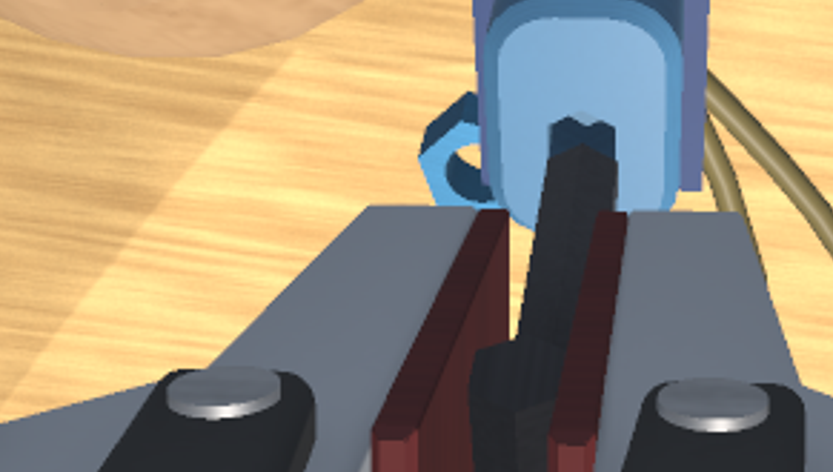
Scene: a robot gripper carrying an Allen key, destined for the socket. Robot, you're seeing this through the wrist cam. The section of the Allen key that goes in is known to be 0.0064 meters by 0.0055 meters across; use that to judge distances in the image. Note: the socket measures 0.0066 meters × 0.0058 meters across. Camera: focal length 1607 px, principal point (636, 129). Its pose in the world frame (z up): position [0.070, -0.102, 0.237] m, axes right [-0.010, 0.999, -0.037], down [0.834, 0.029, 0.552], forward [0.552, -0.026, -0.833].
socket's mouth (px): (581, 142)
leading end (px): (583, 174)
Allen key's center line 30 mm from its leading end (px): (544, 443)
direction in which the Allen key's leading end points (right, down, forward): [0.05, -0.55, 0.83]
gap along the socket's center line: 9.1 mm
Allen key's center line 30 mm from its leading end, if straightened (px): (552, 444)
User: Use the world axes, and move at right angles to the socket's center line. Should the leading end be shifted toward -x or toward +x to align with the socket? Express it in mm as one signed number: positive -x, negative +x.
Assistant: -3.2
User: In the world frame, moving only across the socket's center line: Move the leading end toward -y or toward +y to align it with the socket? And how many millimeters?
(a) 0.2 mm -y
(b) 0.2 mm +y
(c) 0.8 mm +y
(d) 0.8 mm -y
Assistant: d
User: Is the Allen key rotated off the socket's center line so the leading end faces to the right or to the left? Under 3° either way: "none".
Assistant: none
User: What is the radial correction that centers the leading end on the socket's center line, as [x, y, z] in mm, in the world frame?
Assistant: [3.2, -0.8, 0.0]
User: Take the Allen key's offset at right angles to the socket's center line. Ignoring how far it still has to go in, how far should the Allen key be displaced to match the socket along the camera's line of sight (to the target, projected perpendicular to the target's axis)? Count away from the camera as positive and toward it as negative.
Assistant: +3.2 mm
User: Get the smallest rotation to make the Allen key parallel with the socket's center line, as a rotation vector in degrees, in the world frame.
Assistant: [-1, 0, 0]
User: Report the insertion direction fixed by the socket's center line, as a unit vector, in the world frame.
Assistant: [0.00, 0.00, -1.00]
